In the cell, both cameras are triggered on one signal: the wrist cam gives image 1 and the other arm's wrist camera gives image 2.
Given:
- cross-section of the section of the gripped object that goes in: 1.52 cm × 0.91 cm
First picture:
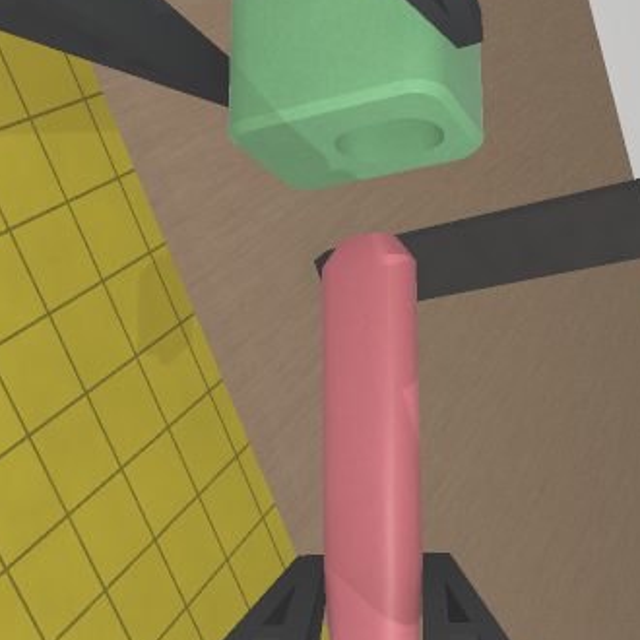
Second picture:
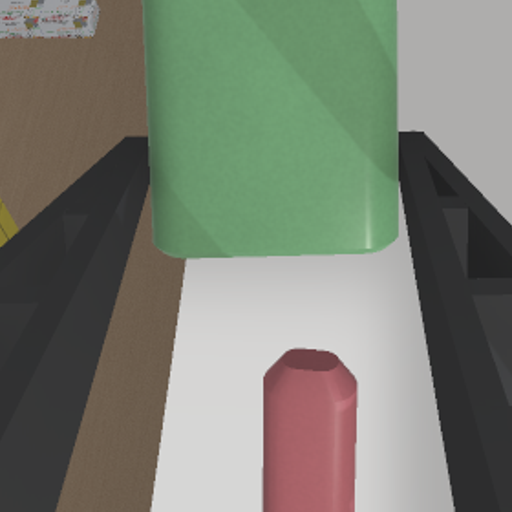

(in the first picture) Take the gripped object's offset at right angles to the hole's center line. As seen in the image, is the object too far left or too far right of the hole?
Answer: Too far left

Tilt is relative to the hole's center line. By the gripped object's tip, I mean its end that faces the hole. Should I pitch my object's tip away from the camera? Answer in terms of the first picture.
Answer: Yes.

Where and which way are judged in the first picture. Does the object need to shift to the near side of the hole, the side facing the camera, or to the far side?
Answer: far

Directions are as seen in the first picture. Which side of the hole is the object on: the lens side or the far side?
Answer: the lens side
